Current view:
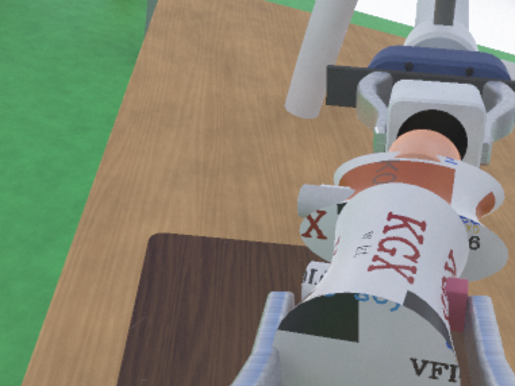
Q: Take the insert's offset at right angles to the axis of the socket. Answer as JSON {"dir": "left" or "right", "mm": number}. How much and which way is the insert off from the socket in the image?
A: {"dir": "left", "mm": 2.5}
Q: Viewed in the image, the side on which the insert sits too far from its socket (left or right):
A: Left
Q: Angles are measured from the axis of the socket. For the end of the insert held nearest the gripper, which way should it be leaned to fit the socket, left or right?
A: right
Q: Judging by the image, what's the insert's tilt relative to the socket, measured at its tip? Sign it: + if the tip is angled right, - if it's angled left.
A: 6°
